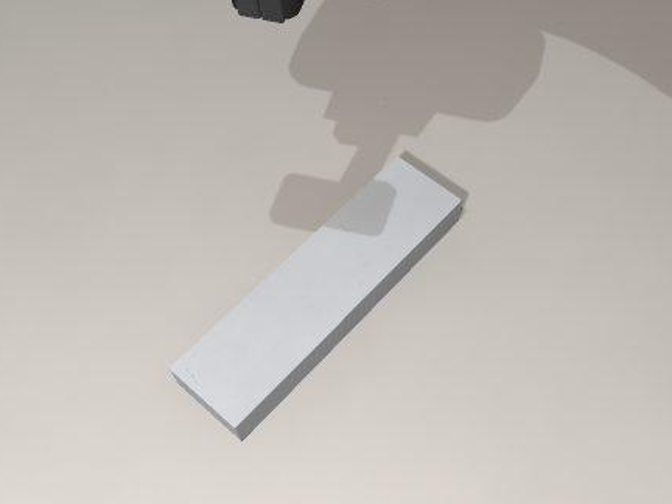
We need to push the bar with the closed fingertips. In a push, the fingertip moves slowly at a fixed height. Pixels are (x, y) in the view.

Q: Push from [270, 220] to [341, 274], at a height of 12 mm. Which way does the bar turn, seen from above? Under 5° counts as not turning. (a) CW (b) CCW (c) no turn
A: a
